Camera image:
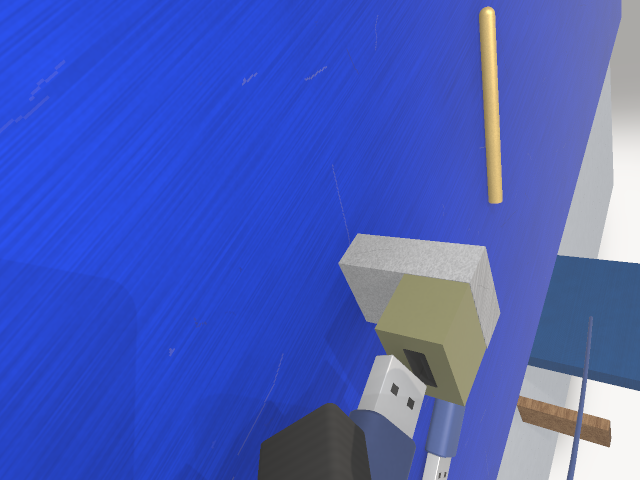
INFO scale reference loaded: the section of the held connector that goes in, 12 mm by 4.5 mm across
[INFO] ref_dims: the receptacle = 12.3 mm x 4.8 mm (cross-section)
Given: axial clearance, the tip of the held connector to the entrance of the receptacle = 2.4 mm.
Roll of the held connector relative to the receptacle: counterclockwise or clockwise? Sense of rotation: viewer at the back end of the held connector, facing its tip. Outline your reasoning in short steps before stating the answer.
Across its tip, its midline runs from [393, 370] to [410, 370]
Matched to the receptacle, that would run from [391, 368] to [412, 372]
So it's rolled about 20° counterclockwise
So: counterclockwise

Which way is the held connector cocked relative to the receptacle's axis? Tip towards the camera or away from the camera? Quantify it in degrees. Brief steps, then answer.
Tip at [401, 370]
10 mm back along its center line: [387, 417]
If it were straight, that would be at [381, 414]
The difference has a component of 0.2 px away from the camera
At about 1.81 px/mm, that's 0.2 / 1.81 = 0.1 mm
Its back end leans asin(0.1 / 10) = 1° that way, so its tip points towards the camera
So: towards, 1 deg

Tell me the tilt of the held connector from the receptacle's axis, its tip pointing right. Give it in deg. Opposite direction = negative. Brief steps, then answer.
Tip at [401, 370]
10 mm back along its center line: [387, 417]
If it were straight, that would be at [381, 414]
The difference has a component of 6.7 px right
At about 5.43 px/mm, that's 6.7 / 5.43 = 1.2 mm
Its back end leans asin(1.2 / 10) = 7° that way, so its tip points left
So: -7

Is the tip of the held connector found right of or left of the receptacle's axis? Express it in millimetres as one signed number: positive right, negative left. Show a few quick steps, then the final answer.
Tip at [401, 370], receptacle at [420, 368]
Gap along the axis ≈ 2.4 mm
Pushed straight in, it lands at [406, 360]
Its miss has a component of 16.0 px left
Scale that way ≈ 5.09 px/mm
Offset = 16.0 / 5.09 = 3.1 mm
So: -3.1

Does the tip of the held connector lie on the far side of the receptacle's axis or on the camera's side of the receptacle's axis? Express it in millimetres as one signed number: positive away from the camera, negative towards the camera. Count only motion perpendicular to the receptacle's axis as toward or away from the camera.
-0.2

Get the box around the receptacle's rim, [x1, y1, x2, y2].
[402, 348, 438, 388]

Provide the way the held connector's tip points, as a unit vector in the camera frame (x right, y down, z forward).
[0.37, -0.74, 0.56]

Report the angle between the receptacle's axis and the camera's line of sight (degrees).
64 deg

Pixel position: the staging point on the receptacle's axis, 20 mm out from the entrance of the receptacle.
[379, 460]

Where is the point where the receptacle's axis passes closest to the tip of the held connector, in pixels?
[416, 378]

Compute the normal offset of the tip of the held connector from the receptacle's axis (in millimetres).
3.2 mm
